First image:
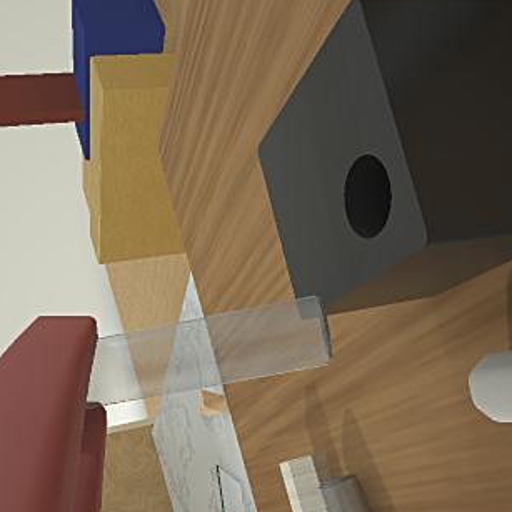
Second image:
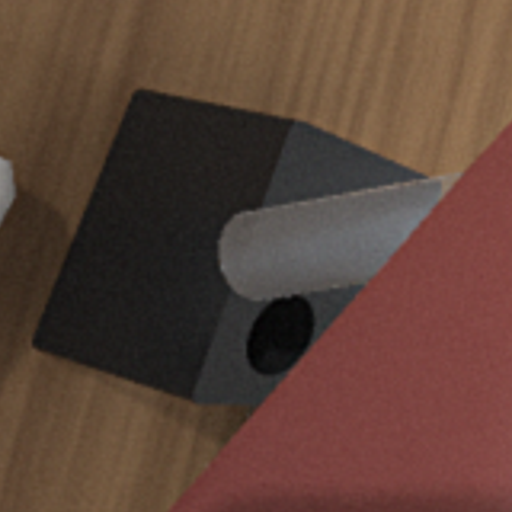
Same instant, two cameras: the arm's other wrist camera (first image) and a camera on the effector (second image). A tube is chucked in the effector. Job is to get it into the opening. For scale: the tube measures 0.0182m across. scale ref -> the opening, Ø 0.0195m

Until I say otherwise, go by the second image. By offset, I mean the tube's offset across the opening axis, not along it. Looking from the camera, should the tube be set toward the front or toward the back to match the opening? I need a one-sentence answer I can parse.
It should be set toward the back.
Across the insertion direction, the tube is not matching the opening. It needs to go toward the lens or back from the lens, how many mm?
Back from the lens, 29 mm.
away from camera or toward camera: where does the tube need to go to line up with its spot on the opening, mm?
away from camera, 29 mm
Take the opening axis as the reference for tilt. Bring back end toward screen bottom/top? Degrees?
Toward screen bottom, 22°
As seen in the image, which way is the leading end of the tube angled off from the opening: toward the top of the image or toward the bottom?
bottom
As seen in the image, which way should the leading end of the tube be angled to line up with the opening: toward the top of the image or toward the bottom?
top
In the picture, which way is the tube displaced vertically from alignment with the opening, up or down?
Up
